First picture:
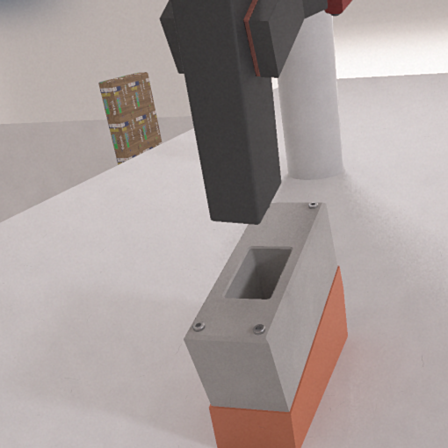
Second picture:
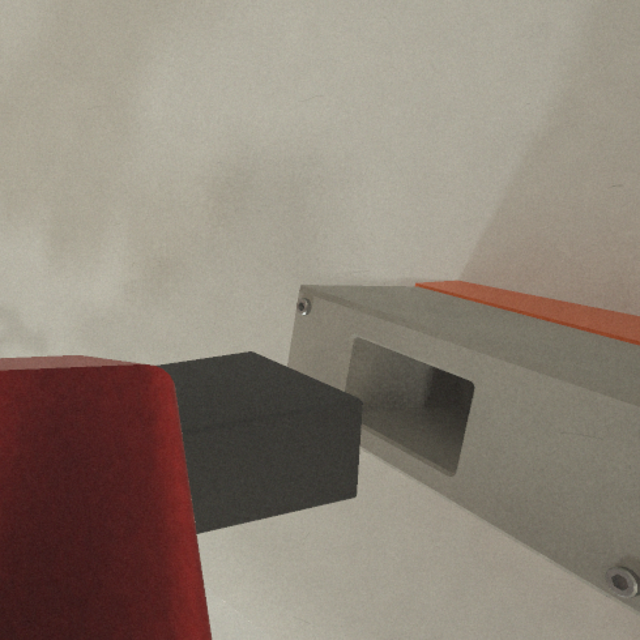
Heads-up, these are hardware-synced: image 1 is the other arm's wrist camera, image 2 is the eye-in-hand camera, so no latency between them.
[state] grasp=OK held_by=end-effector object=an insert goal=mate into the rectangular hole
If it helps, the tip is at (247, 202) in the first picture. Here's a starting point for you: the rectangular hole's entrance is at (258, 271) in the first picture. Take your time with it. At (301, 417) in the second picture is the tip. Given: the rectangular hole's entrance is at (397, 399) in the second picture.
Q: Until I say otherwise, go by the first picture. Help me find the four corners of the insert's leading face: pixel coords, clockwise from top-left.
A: (238, 181), (279, 184), (258, 224), (213, 221)
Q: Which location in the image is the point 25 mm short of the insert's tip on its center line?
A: (241, 150)
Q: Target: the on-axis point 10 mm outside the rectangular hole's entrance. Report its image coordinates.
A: (254, 254)
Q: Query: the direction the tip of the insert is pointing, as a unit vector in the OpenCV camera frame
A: [0.01, 0.81, 0.59]
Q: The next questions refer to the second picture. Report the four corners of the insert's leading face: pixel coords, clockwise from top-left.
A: (255, 354), (362, 402), (357, 491), (253, 428)
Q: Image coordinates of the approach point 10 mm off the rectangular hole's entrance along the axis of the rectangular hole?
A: (364, 400)
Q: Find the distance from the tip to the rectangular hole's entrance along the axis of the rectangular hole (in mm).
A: 33.6
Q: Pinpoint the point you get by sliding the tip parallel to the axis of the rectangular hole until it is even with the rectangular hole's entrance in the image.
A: (420, 411)
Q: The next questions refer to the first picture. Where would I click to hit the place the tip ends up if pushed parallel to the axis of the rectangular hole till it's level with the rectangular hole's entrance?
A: (264, 261)
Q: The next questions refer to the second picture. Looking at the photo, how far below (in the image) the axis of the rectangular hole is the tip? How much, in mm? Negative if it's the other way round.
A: 3.2
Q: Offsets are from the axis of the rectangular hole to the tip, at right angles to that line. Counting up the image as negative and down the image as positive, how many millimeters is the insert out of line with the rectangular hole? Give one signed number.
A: +3.2 mm
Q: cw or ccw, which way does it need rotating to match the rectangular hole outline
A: cw
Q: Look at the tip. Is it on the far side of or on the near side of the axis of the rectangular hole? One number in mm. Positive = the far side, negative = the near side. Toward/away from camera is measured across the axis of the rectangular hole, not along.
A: -6.4
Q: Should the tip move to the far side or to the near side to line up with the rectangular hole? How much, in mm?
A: 6.4 mm to the far side
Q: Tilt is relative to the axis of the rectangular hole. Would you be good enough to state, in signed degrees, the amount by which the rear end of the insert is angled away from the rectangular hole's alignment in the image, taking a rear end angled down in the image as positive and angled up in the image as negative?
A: +7°
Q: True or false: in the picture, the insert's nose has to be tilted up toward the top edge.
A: False
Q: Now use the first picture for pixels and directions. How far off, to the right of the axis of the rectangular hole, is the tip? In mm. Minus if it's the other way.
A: 3.6
